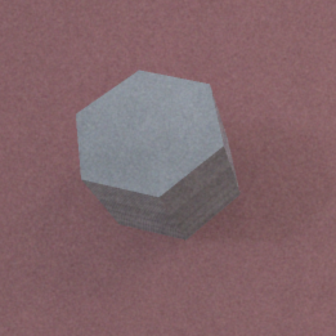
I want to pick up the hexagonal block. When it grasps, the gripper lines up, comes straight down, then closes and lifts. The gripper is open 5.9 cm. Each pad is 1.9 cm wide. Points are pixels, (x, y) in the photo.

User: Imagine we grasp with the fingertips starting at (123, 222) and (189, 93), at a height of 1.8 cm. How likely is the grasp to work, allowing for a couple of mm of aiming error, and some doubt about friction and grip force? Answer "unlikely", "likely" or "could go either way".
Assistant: likely
